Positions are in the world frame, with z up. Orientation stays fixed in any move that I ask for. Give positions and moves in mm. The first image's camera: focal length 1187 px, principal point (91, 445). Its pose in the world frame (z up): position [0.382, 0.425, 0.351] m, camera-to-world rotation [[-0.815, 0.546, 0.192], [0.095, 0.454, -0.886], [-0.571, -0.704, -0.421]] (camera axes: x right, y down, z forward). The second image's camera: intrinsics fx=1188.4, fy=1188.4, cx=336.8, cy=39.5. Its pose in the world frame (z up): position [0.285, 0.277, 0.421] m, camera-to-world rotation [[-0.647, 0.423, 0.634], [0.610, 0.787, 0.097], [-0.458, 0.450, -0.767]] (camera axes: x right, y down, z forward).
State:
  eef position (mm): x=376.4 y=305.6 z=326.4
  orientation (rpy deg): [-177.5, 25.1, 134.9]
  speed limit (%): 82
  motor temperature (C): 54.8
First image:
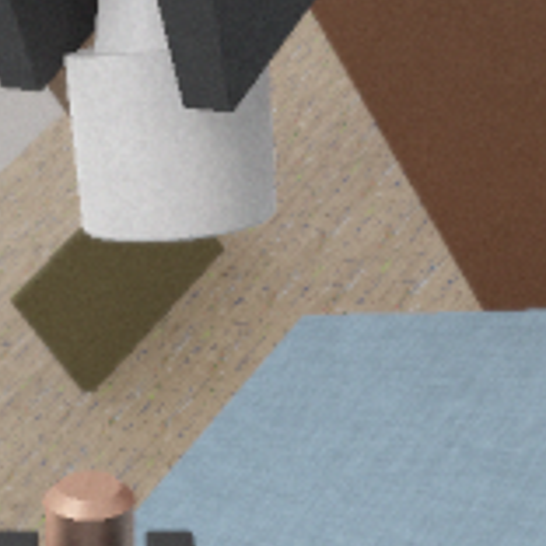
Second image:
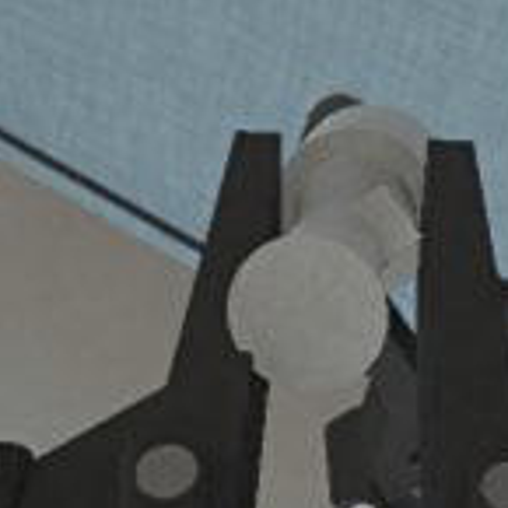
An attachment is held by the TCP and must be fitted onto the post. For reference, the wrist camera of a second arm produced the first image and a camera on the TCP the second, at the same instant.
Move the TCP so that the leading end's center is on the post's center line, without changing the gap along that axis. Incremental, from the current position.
x=8.0 y=2.8 z=5.5
